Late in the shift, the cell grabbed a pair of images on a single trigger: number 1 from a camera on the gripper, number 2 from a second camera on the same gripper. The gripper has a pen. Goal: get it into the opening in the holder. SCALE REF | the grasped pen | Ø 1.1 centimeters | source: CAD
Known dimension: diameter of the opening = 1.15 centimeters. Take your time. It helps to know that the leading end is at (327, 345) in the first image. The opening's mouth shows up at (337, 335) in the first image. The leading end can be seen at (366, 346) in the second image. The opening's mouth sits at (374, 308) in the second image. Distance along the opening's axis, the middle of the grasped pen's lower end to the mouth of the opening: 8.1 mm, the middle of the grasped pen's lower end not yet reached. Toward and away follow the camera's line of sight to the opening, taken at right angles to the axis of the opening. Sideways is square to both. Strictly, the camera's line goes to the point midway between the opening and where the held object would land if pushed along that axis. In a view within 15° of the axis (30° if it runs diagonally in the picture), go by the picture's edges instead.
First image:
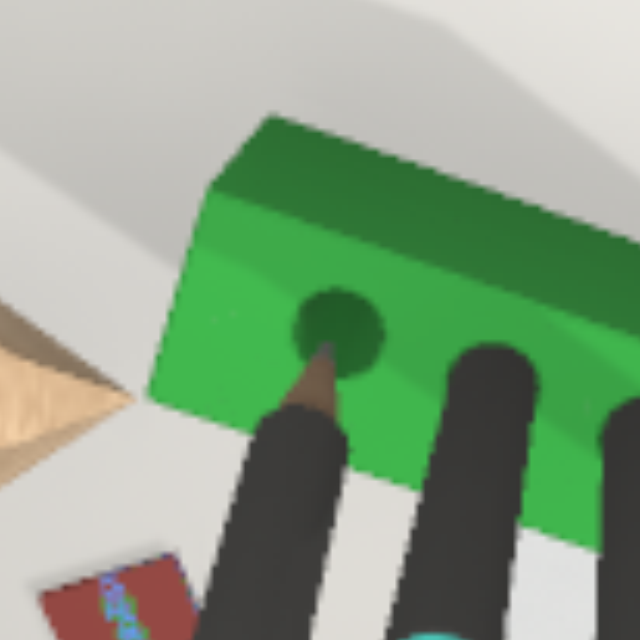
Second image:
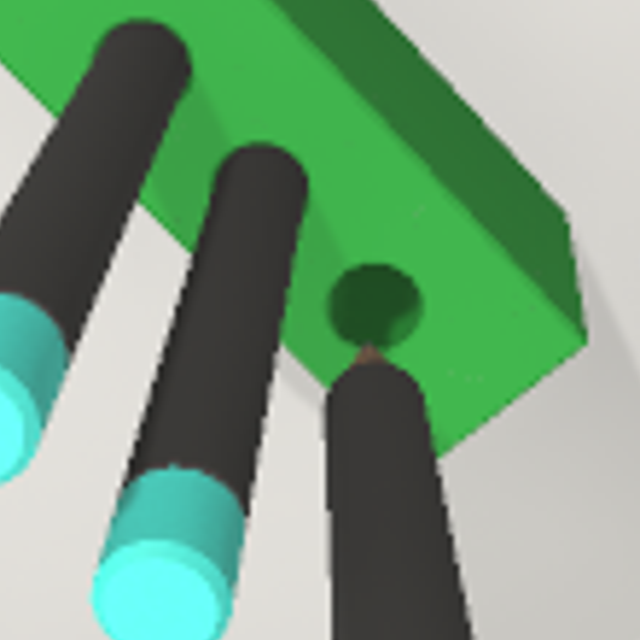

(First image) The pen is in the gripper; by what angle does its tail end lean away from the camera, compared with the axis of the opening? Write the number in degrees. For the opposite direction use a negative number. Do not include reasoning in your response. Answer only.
8.3
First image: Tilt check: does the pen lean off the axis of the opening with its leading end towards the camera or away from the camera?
Towards
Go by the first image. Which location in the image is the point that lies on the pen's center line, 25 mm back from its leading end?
(298, 453)
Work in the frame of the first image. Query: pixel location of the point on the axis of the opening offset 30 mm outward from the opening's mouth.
(299, 421)
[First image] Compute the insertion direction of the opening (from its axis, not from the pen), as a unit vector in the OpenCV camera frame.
[-0.06, -0.41, 0.91]
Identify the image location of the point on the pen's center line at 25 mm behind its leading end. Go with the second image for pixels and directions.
(375, 414)
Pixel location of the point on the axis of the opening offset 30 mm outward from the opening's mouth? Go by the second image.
(366, 422)
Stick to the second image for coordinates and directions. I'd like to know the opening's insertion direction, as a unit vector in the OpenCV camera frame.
[0.01, -0.48, 0.88]
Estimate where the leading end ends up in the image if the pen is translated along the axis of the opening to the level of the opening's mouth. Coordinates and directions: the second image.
(369, 318)
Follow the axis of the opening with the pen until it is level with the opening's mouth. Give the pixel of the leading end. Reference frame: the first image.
(337, 324)
